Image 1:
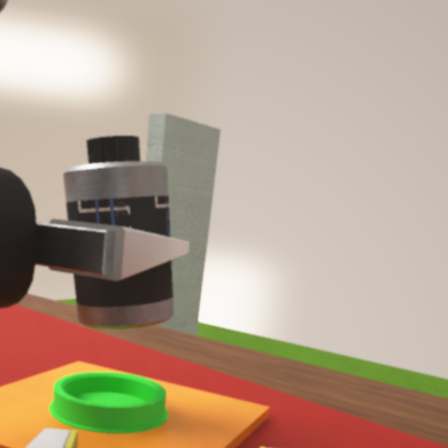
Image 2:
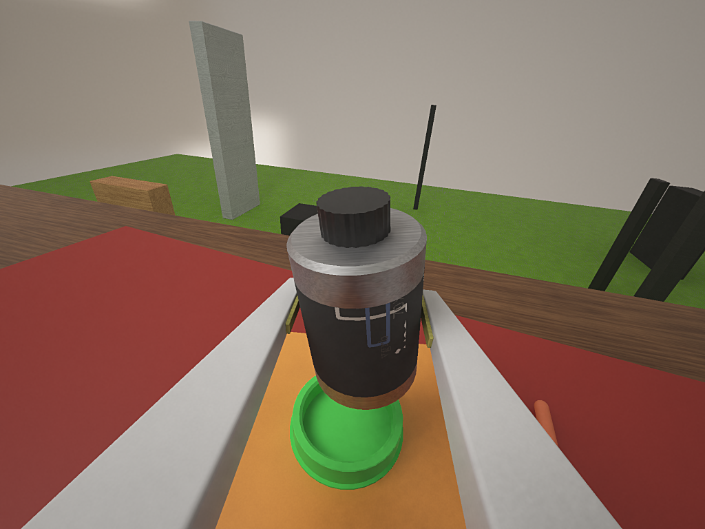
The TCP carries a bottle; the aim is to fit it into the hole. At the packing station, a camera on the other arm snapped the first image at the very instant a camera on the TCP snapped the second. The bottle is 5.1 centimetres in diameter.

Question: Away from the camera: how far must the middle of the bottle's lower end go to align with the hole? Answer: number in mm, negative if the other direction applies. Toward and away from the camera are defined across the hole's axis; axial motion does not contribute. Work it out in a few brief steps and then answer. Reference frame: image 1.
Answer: Image 1: bottom at (126, 319), hole at (110, 387)
Image 2: bottom at (365, 363), hole at (348, 410)
Let g be the gap along the axis, d the offset away from image 1's camera, and s the offset to the right in image 1
s ≈ 6.0 mm
In image 1 it looks 36.6 mm out along the axis: 0.95 g + 0.31 d = 36.6
In image 2 it looks 22.0 mm out along the axis: 0.55 g + 0.72 d + 0.42 s = 22.0
Solving: g = 39.6 mm, d = -3.2 mm
Answer: 3.2
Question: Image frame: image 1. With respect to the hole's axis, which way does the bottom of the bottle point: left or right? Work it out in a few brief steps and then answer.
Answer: Bottom at (126, 319)
50 mm back along its center line: (119, 221)
If it were straight, that would be at (133, 221)
The difference has a component of 14.5 px left
At about 1.99 px/mm, that's 14.5 / 1.99 = 7.3 mm
Its tail end leans asin(7.3 / 50) = 8° that way, so its bottom points right
Answer: right
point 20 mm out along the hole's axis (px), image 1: (113, 353)
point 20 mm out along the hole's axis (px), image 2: (350, 387)
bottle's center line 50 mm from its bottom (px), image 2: (359, 286)
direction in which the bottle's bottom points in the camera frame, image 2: [0.07, 0.83, 0.55]
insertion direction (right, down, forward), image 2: [-0.06, 0.86, 0.50]
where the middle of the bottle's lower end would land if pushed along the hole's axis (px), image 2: (359, 410)
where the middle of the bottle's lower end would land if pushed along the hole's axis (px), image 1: (121, 390)
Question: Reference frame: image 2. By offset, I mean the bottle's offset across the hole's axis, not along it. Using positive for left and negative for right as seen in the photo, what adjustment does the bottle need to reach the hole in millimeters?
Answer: +6.8 mm
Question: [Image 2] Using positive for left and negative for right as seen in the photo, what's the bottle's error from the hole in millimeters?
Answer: -6.8 mm
